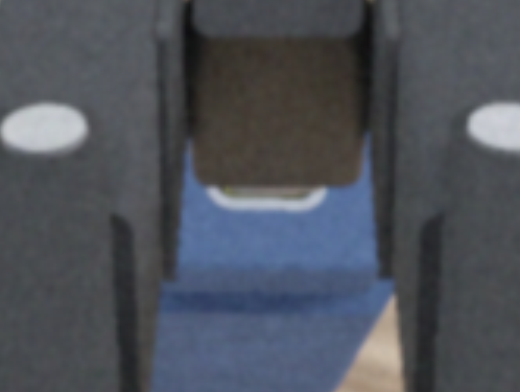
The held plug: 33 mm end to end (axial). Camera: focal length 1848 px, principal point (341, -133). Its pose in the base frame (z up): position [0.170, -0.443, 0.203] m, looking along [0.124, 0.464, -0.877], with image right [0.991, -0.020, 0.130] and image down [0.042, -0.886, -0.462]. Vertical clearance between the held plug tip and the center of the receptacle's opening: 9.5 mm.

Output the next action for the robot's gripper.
Tilt the held plug's upper end 6.5 degrees right and 2.1 degrees closer to the camera, pivoting on its tip. Shift the held plug 0.09 cm left and 0.28 cm farther from the camera. Then push it straight in.
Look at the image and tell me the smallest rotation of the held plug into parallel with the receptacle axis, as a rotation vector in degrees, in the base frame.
[4, 6, 0]
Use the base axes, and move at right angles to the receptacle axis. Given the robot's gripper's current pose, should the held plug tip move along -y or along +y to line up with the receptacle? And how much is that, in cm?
+y, 0.30 cm
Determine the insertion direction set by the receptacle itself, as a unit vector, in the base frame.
[0.00, 0.00, -1.00]
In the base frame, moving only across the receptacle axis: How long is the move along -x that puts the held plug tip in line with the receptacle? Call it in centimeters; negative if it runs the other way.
0.00
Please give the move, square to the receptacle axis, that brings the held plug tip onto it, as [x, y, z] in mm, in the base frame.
[0.0, 3.0, 0.0]
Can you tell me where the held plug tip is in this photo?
(277, 180)
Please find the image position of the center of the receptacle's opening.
(266, 181)
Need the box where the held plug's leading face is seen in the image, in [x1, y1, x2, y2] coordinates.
[228, 166, 326, 194]
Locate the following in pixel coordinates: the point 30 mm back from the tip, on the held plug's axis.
(278, 17)
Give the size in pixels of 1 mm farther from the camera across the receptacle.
10.8
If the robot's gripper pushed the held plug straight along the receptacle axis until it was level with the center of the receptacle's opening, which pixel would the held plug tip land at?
(267, 214)
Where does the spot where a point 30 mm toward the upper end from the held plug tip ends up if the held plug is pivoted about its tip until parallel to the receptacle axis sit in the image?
(320, 44)
